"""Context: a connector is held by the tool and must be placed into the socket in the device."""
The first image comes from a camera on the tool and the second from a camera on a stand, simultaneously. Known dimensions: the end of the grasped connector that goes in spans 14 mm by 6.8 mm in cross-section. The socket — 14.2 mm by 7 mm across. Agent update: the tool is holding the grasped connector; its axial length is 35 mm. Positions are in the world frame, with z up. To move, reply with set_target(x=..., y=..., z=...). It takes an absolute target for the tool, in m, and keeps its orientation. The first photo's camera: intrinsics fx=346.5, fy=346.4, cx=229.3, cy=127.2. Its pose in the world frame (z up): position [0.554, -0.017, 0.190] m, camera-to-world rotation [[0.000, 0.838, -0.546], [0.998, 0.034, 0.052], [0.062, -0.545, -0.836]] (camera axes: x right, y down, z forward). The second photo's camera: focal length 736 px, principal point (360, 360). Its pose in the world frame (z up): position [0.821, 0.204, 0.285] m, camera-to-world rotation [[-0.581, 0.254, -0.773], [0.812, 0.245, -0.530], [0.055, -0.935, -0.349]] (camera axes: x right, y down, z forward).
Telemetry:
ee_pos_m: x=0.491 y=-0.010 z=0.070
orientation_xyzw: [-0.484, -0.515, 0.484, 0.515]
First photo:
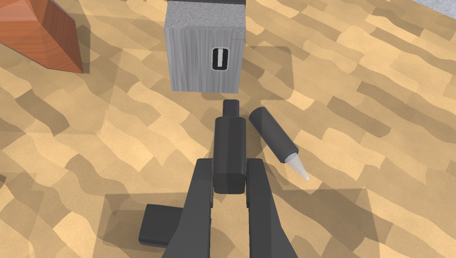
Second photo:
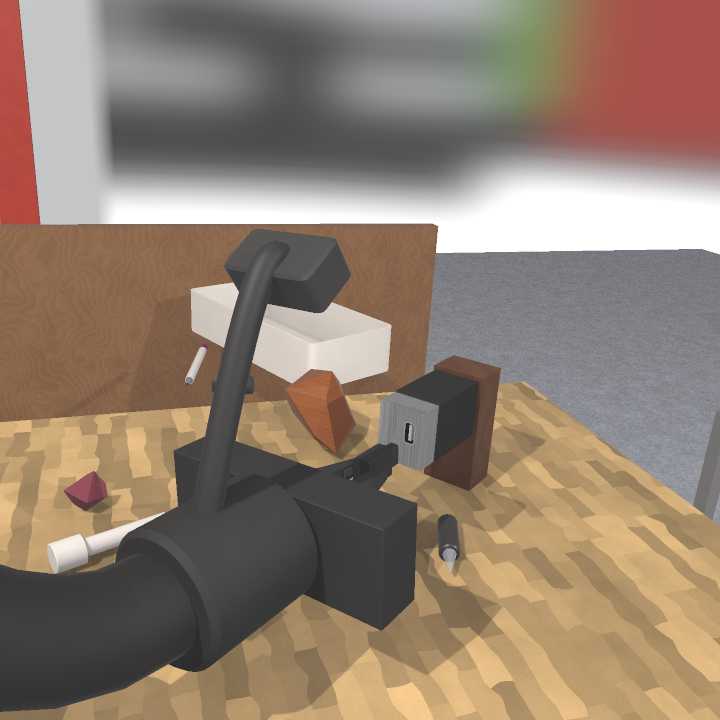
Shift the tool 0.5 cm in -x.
set_target(x=0.486, y=-0.010, z=0.070)
